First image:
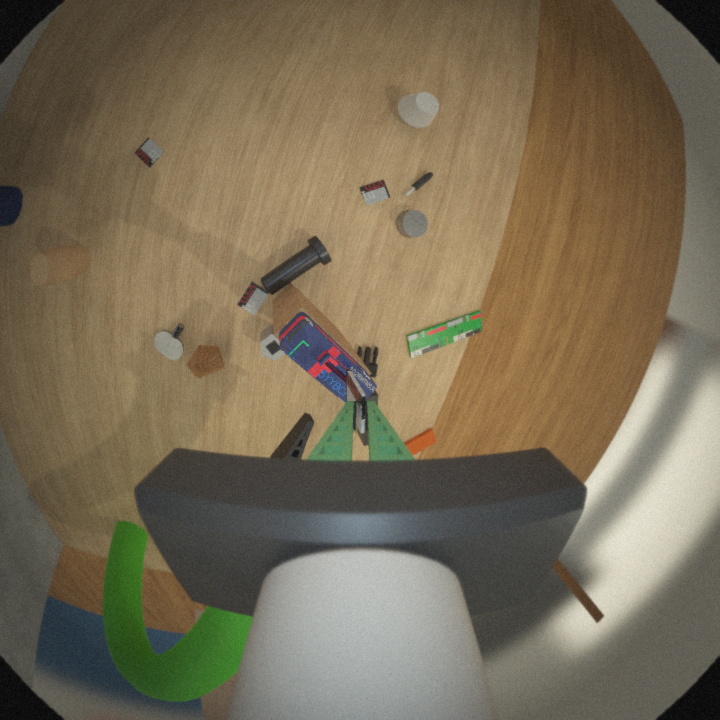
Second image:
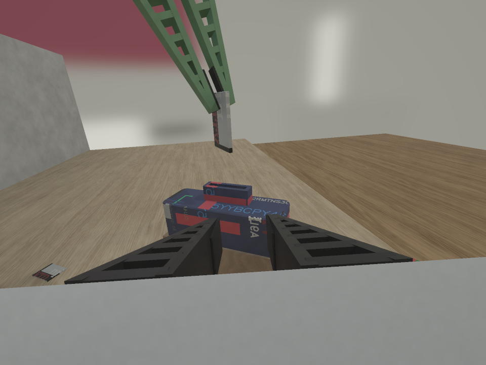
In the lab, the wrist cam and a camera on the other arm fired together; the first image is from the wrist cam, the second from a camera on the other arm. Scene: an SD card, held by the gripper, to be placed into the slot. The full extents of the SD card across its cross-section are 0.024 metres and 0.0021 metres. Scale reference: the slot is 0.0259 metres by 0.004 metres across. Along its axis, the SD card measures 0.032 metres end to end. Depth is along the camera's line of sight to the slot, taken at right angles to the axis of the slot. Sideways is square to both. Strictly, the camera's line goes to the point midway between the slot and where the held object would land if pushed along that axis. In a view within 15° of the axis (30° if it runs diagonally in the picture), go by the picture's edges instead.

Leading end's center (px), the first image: (347, 386)
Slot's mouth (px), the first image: (339, 373)
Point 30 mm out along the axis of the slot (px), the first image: (350, 395)
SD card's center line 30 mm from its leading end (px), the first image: (362, 413)
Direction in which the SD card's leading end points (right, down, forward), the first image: [-0.29, -0.40, 0.87]
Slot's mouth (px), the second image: (227, 185)
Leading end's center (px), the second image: (223, 149)
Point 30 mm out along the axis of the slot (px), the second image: (223, 138)
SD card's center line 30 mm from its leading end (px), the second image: (219, 96)
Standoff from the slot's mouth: 23.2 mm
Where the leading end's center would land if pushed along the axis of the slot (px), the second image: (225, 184)
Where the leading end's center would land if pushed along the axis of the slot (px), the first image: (339, 370)

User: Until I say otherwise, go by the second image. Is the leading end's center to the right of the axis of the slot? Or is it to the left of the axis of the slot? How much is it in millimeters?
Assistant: Left, 0.8 mm

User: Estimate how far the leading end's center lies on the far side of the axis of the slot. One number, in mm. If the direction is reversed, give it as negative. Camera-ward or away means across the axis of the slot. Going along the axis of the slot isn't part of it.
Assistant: 2.1

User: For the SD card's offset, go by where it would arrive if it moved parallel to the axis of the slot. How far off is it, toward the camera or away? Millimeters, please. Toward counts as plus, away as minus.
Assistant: -2.1 mm

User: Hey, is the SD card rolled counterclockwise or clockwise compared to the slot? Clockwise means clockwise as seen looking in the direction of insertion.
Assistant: Clockwise

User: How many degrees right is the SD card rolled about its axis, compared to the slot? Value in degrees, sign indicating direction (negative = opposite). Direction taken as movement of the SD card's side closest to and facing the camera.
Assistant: -42.9
